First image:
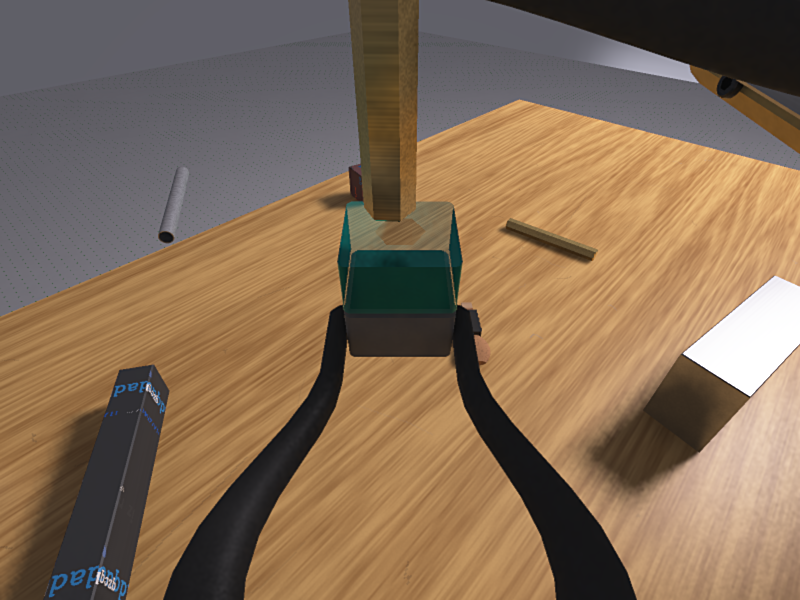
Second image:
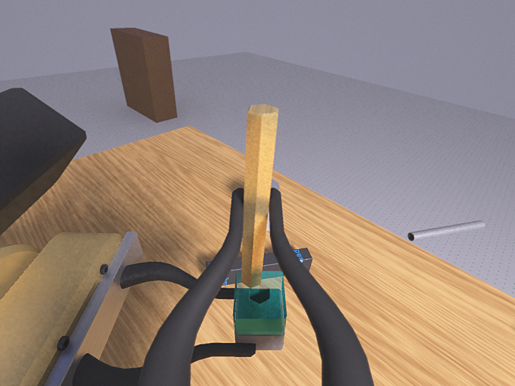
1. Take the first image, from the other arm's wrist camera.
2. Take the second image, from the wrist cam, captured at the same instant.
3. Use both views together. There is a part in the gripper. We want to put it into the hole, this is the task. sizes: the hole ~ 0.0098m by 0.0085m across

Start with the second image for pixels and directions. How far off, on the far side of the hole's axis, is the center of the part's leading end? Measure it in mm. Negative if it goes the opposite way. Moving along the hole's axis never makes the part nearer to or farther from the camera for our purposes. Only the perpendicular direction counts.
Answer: 1.8
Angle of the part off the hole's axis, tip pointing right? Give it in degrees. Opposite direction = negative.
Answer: -3.1
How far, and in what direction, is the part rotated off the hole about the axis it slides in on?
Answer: 5.3 degrees clockwise
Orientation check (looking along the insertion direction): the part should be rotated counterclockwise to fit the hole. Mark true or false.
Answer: True
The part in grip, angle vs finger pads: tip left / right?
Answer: left
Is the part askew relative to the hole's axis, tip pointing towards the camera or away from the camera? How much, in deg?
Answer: towards, 0.7°
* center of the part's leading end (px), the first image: (389, 211)
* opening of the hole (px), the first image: (400, 231)
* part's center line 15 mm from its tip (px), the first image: (387, 123)
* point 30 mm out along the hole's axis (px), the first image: (400, 57)
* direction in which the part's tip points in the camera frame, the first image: [0.01, 0.74, 0.67]
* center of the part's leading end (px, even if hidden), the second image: (251, 279)
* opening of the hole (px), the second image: (259, 293)
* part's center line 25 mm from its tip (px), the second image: (254, 234)
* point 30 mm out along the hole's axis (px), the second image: (260, 242)
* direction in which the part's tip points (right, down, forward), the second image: [-0.06, 0.81, 0.58]
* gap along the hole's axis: 6.8 mm
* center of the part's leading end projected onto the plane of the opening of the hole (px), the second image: (251, 289)
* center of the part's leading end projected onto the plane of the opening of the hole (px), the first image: (390, 242)
